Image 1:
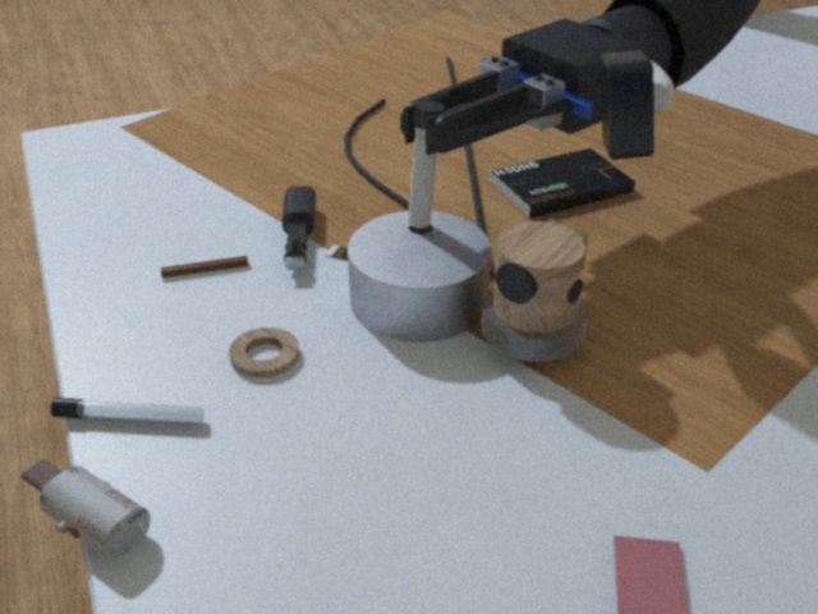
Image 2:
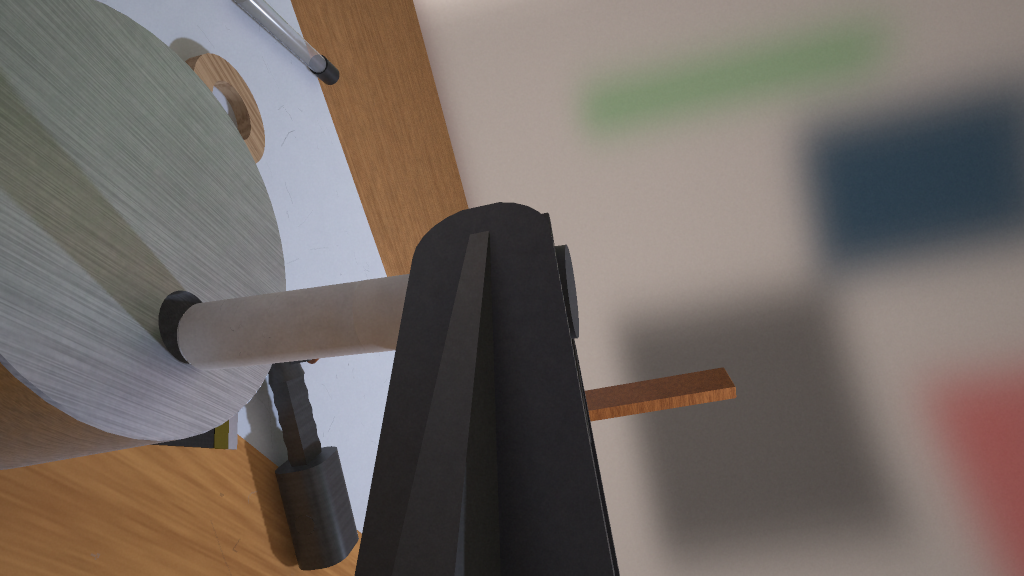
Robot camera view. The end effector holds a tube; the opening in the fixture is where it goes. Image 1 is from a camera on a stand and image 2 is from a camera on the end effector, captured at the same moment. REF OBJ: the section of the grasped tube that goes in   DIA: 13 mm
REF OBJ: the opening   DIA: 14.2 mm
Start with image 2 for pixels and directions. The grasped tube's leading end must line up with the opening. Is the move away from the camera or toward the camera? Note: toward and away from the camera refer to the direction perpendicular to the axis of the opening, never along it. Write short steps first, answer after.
Image 2: tip at (201, 337), opening at (187, 327)
Image 1: tip at (419, 223), opening at (420, 228)
Let g be the gap along the axis, d the offset away from image 2's camera, and s the offset downward in image 2
s ≈ 2.4 mm
In image 2 it looks 1.8 mm out along the axis: 0.79 g + 0.61 d - 0.01 s = 1.8
In image 1 it looks -0.9 mm across the axis (right is positive): -1.0 d - 0.02 s = -0.9
Solving: g = 1.7 mm, d = 0.9 mm
Final answer: Toward

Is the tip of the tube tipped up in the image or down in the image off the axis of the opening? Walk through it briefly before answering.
Tip at (201, 337)
50 mm back along its center line: (449, 306)
If it were straight, that would be at (452, 286)
The difference has a component of 18.0 px down in the image
At about 5.67 px/mm, that's 18.0 / 5.67 = 3.2 mm
Its back end leans asin(3.2 / 50) = 4° that way, so its tip points up in the image
Final answer: Up

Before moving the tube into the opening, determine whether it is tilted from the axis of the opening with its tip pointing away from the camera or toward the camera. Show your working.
If it were straight, the tube would be seen about 53° from end-on
It's seen about 49° from end-on
Its back end leans 53 - 49 = 4° toward the camera, so its tip points away from the camera
Final answer: Away
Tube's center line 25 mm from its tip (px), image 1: (422, 184)
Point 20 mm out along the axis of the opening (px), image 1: (420, 197)
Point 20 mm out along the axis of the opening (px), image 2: (284, 307)
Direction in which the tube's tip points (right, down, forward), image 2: [-0.97, 0.12, 0.20]
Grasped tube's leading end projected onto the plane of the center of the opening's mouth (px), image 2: (193, 338)
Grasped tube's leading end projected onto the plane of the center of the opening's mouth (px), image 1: (419, 225)

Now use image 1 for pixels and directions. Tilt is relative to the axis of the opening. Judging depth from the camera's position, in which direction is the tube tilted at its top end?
Away from the camera's position

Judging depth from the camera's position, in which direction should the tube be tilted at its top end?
Toward the camera's position
